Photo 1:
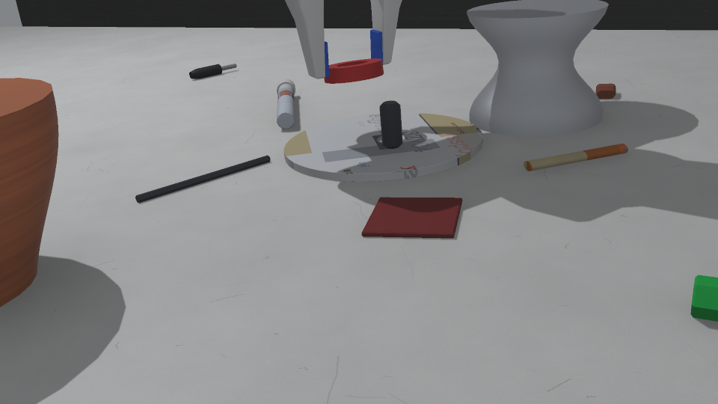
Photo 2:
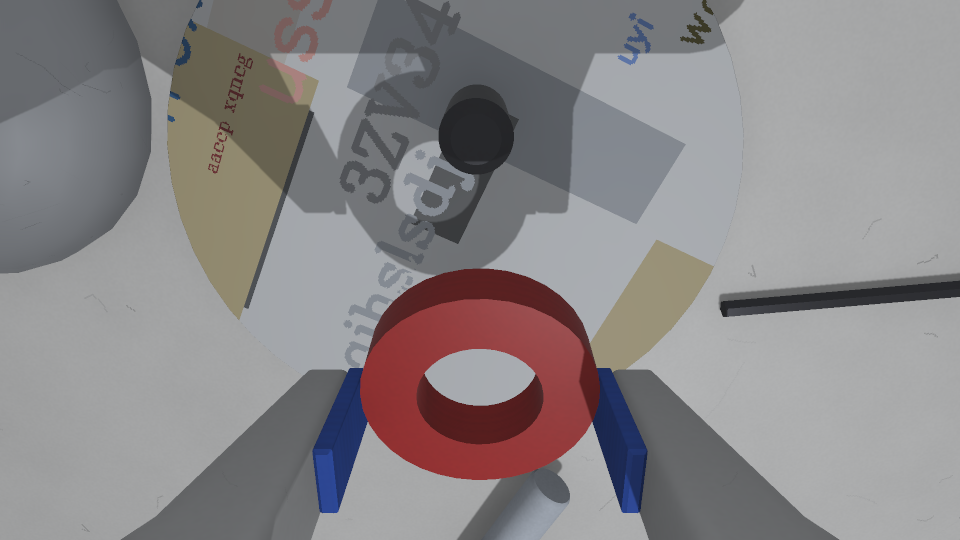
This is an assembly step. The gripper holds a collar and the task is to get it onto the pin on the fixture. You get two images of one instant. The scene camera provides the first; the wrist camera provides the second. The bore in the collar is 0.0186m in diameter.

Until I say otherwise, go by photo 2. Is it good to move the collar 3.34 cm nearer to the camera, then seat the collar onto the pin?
Not yet. Tilt the collar's back end 6° nearer to the camera, pivoting on its leading end. Then make that move, and slide it straight on.
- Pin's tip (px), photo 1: (389, 102)
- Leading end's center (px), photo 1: (354, 78)
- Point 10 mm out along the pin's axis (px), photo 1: (388, 84)
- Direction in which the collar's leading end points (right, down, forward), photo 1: [0.14, 0.95, 0.29]
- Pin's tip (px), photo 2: (476, 139)
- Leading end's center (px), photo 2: (480, 362)
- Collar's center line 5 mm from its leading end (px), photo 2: (480, 383)
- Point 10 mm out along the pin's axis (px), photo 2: (475, 153)
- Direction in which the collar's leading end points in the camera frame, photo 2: [0.00, -0.50, 0.87]
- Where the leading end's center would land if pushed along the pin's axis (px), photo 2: (480, 332)
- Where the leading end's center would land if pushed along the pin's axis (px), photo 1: (355, 93)
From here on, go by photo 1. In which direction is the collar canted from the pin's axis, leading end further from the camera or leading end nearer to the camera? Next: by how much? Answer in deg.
5° nearer
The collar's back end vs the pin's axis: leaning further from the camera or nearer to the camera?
Further
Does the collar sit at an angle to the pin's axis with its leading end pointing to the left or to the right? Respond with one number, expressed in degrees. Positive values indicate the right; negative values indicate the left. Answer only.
3
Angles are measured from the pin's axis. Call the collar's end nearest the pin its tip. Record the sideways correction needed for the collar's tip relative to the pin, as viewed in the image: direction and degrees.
Left, 3°
